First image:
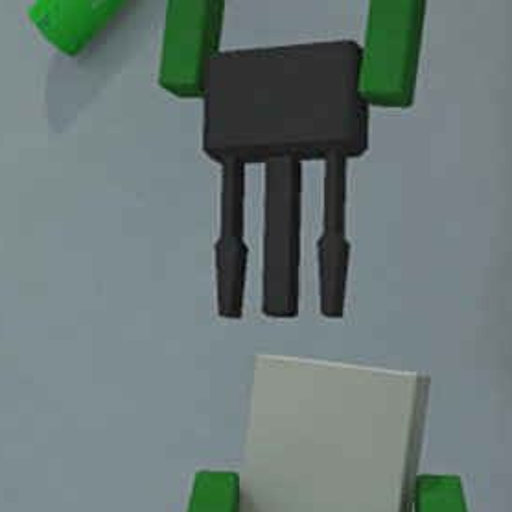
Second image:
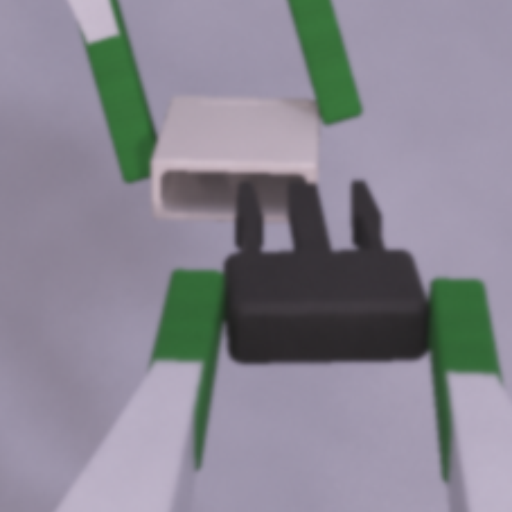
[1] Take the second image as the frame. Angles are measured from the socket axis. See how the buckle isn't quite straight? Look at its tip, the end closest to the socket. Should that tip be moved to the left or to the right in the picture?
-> Right
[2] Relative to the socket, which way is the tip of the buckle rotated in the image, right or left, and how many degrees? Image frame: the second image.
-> Left, 6.7 degrees
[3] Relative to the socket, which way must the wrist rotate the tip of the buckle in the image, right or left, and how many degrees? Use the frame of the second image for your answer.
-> Right, 6.7 degrees
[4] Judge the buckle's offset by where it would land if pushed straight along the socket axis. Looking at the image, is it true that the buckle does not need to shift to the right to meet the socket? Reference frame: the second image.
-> Yes
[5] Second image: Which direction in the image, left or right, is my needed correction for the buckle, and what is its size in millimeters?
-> Left, 9 mm
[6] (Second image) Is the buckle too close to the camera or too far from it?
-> Too close
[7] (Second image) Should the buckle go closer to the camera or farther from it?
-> Farther
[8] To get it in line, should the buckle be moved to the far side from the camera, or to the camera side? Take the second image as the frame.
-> To the far side from the camera, 3 mm.
